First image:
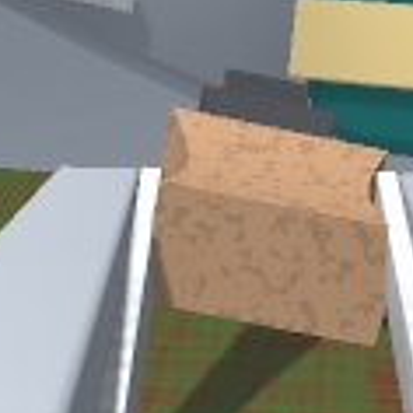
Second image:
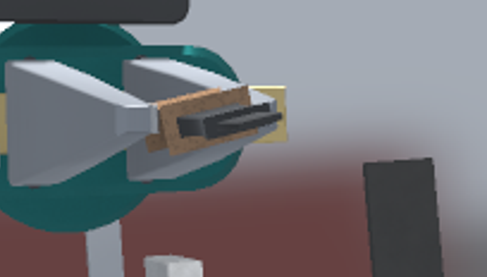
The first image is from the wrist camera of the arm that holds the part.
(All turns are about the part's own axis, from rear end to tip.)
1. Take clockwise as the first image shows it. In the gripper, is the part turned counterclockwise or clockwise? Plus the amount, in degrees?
clockwise, 11°
